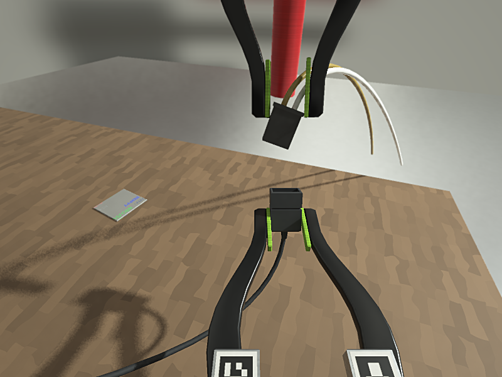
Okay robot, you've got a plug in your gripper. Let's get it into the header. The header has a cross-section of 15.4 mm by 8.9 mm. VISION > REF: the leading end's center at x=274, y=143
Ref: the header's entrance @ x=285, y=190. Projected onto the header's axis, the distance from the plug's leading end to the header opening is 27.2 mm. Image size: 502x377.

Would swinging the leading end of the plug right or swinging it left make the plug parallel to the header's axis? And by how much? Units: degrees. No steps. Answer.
right, 20°

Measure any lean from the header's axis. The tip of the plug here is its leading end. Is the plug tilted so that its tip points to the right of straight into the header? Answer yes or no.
no

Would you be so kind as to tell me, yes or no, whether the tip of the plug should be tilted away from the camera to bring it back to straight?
No

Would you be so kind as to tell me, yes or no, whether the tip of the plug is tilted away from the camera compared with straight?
Yes

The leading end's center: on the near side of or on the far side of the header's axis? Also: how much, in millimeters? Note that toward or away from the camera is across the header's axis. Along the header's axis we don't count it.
Hard to tell from this view: probably between 12.0 mm to the near side and 2.0 mm to the near side. I'd look again from closer, or from another side.

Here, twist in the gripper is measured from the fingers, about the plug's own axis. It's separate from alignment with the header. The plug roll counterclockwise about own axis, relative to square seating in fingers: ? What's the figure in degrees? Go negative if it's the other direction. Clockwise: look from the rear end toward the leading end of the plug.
8

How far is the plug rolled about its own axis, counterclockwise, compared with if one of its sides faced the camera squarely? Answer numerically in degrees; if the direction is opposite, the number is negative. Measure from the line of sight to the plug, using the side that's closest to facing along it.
5
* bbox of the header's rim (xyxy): [272, 188, 299, 192]
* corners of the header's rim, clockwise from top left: x=272, y=188, x=297, y=188, x=299, y=192, x=273, y=192
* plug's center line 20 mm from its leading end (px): x=288, y=107
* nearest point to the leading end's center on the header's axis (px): x=286, y=143
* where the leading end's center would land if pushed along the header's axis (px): x=274, y=191
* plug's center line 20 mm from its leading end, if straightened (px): x=275, y=105
